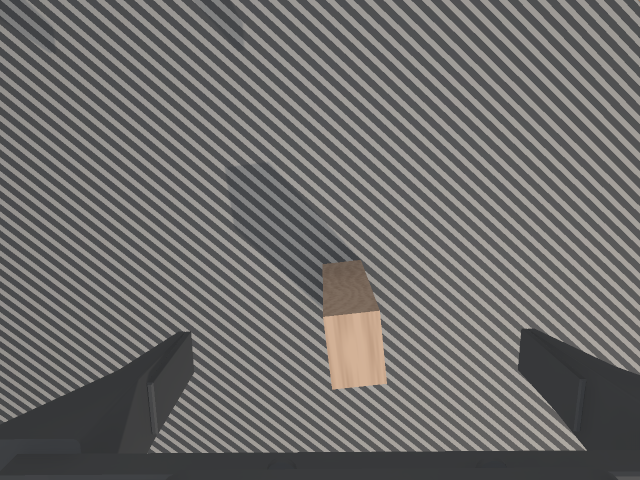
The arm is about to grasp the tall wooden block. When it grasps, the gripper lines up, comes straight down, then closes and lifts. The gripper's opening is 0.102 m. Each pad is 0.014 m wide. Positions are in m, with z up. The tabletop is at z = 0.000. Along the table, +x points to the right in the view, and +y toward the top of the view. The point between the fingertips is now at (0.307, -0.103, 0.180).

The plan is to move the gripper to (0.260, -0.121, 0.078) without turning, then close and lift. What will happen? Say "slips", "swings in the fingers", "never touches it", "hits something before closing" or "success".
hits something before closing
